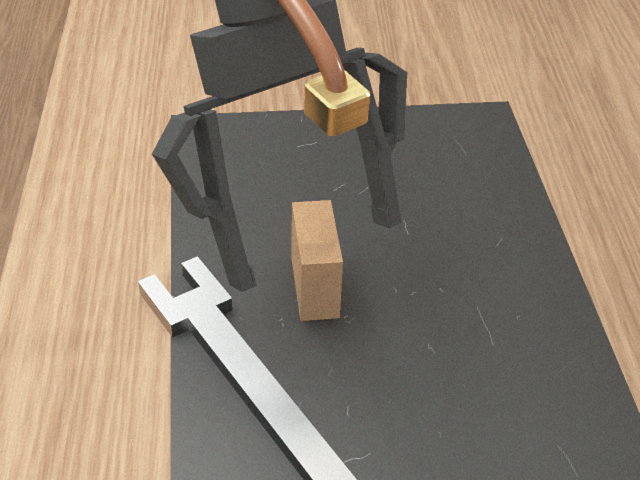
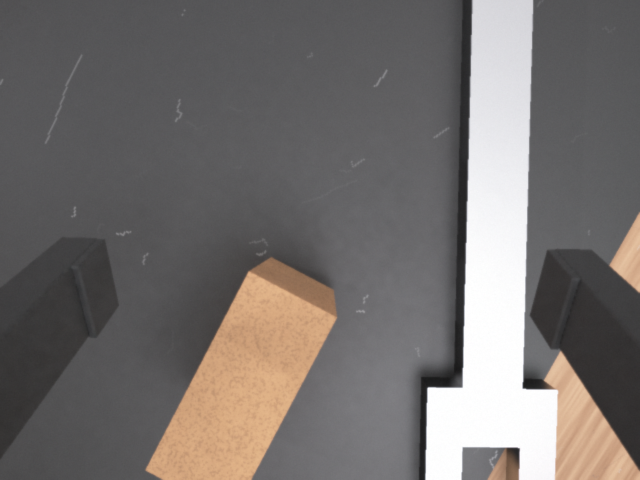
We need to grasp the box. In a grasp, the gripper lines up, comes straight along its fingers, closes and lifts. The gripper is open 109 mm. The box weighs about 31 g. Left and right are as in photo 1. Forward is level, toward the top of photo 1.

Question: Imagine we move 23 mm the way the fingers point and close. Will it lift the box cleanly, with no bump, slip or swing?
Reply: No
